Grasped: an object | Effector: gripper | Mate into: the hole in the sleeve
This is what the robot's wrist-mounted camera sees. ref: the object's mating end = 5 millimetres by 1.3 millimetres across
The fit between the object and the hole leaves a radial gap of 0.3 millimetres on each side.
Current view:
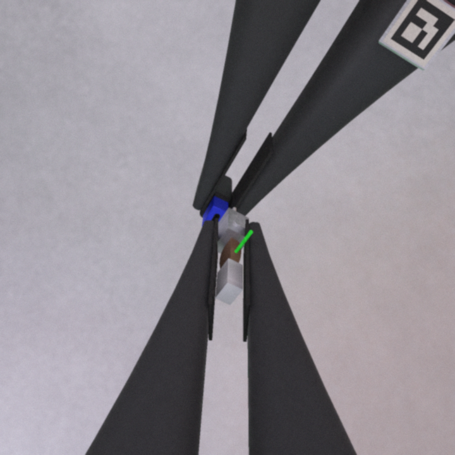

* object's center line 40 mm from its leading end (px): [229, 281]
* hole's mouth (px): [214, 220]
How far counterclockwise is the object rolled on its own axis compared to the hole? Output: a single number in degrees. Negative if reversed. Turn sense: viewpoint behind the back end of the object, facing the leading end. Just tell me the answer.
-3
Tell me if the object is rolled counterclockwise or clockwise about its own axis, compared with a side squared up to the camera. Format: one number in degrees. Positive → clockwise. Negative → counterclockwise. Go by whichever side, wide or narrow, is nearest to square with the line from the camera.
+29
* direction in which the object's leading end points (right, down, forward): [0.03, -0.55, 0.83]
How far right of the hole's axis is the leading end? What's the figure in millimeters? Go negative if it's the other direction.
+6.4
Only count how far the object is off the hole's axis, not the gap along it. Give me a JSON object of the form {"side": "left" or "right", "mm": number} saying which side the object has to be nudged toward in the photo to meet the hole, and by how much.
{"side": "left", "mm": 6.4}
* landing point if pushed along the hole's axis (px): [231, 211]
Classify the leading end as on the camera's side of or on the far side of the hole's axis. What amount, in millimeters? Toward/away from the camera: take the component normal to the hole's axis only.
camera's side, 3.9 mm
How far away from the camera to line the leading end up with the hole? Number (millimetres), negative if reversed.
+3.9
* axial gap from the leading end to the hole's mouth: 0.4 mm
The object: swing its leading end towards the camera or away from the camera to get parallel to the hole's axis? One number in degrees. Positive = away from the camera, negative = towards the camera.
+4
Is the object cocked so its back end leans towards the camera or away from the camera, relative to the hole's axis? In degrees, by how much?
away, 4°
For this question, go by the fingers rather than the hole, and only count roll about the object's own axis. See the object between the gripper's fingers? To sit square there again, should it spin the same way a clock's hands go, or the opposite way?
It should spin the opposite way to a clock's hands, by 29°.
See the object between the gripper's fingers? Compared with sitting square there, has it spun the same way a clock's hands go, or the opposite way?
It has spun the same way as a clock's hands, by 29°.
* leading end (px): [231, 212]
